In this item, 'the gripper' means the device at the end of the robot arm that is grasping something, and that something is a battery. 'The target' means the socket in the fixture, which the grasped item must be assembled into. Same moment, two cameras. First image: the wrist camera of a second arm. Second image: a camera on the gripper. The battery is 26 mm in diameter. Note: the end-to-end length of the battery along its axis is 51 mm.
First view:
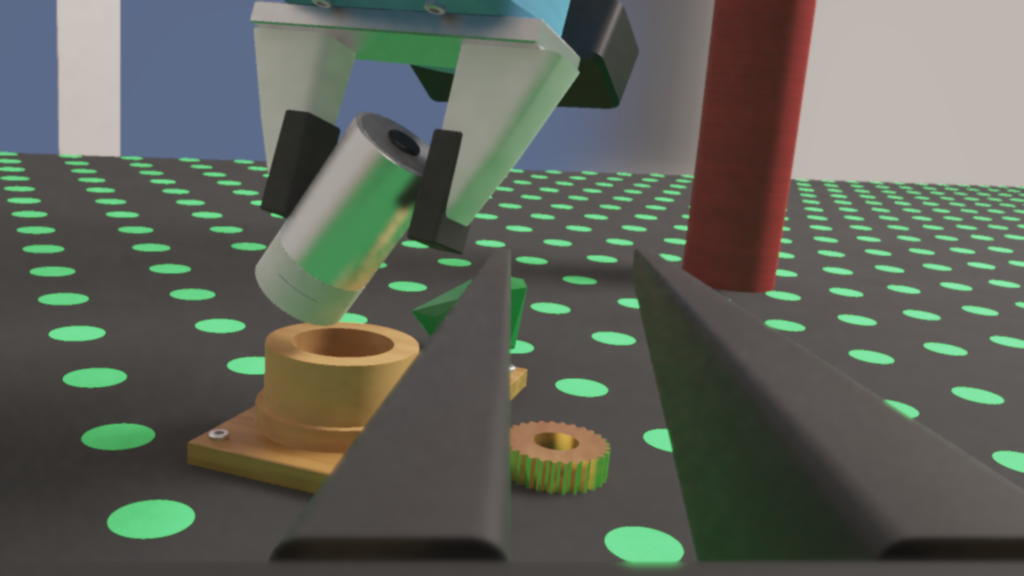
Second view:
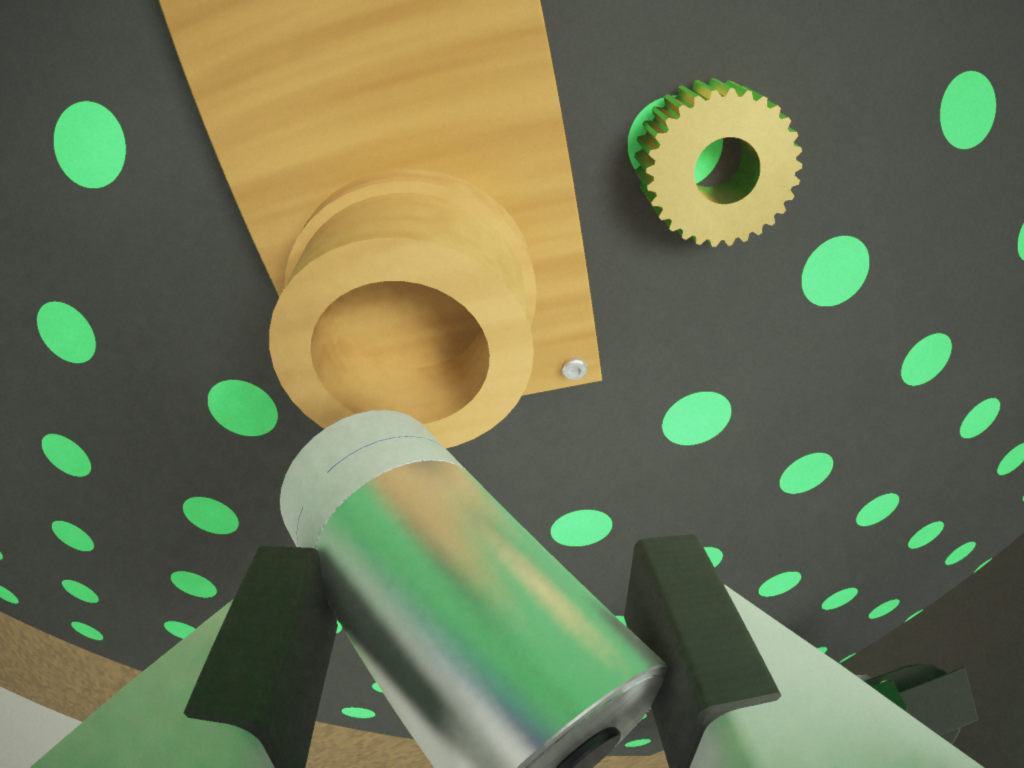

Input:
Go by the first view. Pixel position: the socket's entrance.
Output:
[343, 342]
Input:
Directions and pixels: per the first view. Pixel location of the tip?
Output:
[299, 292]
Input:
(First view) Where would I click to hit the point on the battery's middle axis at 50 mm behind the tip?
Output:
[402, 144]
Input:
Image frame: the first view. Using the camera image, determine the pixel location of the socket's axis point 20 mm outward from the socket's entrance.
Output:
[347, 271]
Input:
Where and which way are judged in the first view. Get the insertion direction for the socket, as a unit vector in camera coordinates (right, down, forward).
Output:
[-0.09, 0.97, 0.22]
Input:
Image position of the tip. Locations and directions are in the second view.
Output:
[360, 484]
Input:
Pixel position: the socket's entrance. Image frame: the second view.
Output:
[399, 359]
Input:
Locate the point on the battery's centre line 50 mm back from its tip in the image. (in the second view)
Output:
[581, 753]
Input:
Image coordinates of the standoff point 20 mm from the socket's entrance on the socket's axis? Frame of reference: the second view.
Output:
[385, 455]
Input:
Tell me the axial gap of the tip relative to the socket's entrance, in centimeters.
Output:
1.5 cm
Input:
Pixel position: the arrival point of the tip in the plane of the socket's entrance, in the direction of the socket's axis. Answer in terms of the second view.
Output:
[372, 416]
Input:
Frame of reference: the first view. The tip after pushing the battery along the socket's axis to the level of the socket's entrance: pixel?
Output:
[297, 346]
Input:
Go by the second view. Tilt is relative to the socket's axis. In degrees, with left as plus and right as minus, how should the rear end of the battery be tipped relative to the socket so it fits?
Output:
+31°
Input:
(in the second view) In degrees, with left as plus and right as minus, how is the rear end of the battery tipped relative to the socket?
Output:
-31°
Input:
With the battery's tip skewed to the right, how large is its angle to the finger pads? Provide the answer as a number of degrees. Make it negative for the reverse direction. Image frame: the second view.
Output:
-33
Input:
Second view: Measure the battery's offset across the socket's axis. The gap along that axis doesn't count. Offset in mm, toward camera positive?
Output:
-13 mm
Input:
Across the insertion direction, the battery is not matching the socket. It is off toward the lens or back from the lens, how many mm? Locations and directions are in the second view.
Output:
Back from the lens, 13 mm.
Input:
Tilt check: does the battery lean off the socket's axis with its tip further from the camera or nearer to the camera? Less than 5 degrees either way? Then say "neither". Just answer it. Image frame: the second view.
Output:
Further
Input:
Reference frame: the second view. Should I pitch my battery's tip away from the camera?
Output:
No.
